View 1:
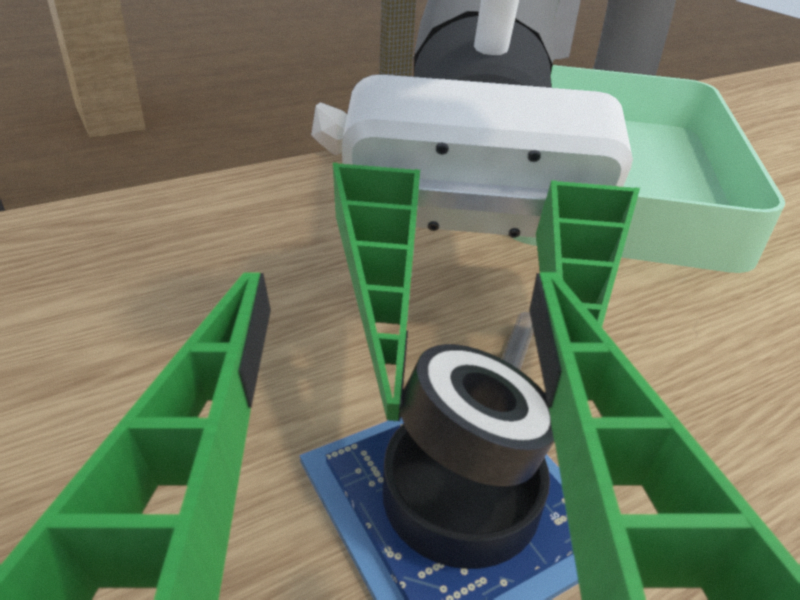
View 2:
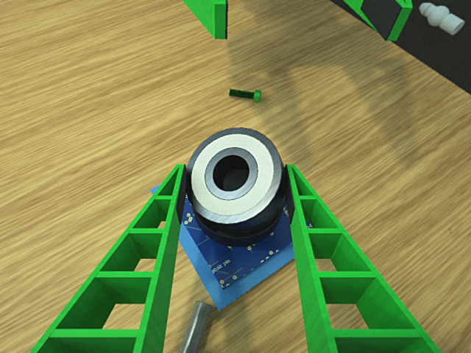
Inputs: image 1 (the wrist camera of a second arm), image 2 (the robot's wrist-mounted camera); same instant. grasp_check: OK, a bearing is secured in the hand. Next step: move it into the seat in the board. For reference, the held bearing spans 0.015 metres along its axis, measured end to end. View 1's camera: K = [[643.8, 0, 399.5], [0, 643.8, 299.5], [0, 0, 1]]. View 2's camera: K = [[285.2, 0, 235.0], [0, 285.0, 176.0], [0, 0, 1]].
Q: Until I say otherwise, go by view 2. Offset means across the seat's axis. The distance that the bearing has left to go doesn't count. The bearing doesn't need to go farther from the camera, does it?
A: Yes, it does.

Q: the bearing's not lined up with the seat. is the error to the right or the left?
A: to the right

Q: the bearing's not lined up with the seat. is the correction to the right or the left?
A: to the left

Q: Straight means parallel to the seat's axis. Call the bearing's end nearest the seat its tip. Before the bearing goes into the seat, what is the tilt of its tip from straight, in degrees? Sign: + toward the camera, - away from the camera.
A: -11°

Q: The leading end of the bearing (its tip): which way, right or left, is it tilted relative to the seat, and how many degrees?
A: Right, 18°
